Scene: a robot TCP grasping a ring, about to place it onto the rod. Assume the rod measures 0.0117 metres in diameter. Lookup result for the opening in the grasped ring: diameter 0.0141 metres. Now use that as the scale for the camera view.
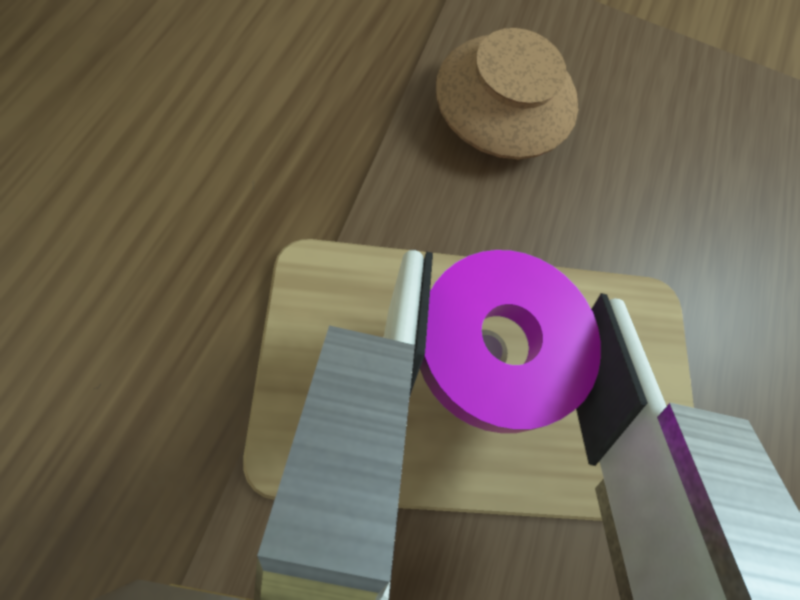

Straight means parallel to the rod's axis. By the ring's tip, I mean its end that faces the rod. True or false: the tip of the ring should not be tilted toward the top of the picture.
False

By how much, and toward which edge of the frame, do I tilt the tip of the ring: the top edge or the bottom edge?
2° toward the top edge
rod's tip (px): (487, 349)
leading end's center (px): (499, 344)
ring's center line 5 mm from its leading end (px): (506, 338)
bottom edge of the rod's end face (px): (488, 364)
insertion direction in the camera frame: [-0.12, 0.32, 0.94]
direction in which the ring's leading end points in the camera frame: [-0.14, 0.35, 0.93]
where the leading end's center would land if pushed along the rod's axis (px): (490, 351)
